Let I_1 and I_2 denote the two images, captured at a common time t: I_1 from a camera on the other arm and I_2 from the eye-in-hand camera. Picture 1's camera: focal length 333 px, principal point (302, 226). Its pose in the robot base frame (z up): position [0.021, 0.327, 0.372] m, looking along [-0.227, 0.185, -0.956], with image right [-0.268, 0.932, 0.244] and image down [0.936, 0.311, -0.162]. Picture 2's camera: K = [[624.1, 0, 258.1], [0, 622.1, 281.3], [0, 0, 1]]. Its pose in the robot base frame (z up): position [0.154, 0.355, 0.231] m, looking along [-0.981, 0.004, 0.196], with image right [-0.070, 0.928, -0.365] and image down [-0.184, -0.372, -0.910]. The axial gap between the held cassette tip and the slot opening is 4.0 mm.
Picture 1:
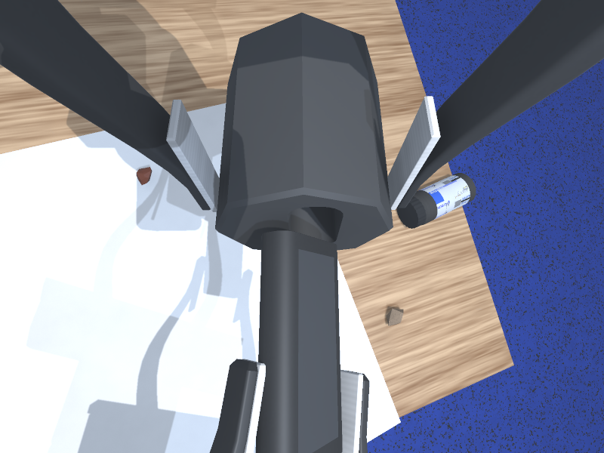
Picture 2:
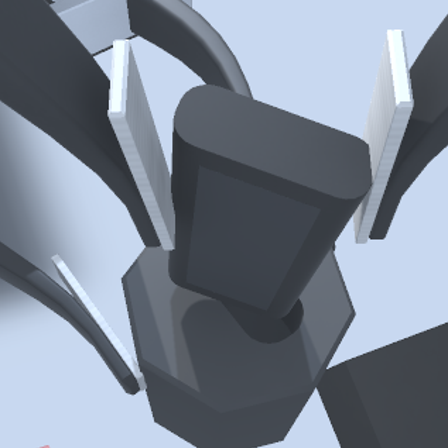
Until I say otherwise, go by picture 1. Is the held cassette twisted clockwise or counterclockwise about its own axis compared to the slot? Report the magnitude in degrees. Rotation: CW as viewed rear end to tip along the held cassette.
35° counterclockwise
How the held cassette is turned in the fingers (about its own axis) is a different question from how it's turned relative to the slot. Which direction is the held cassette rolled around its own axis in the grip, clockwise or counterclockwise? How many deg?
19° clockwise
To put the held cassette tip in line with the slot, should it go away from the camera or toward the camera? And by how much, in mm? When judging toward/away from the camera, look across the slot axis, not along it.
0 mm
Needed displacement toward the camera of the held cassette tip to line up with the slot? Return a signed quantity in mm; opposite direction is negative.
0
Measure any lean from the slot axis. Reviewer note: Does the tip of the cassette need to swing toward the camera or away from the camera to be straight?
The tip needs to swing 6° away from the camera.
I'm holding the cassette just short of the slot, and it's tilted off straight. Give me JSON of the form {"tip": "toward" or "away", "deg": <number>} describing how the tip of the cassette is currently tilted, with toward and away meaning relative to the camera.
{"tip": "toward", "deg": 6}
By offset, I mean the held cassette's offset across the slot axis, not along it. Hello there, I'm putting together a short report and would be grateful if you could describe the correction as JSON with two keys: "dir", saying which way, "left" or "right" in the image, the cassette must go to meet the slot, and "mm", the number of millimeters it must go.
{"dir": "right", "mm": 4}
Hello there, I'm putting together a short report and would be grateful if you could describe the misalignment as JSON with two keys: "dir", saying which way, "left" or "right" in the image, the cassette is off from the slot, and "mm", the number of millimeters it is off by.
{"dir": "left", "mm": 4}
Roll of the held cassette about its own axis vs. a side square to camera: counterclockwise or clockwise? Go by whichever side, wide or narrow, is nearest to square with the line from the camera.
Counterclockwise
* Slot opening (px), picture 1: (314, 229)
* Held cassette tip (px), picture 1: (302, 240)
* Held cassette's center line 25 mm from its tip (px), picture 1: (302, 318)
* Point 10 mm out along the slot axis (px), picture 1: (314, 257)
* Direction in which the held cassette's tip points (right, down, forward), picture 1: [0.00, -0.97, 0.24]
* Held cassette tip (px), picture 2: (232, 281)
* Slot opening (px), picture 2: (244, 280)
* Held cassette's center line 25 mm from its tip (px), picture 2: (244, 242)
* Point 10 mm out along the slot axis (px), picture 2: (247, 263)
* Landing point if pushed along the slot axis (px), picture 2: (231, 288)
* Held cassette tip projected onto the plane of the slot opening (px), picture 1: (302, 229)
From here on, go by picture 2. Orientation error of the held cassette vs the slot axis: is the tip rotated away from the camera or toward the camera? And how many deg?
5° away
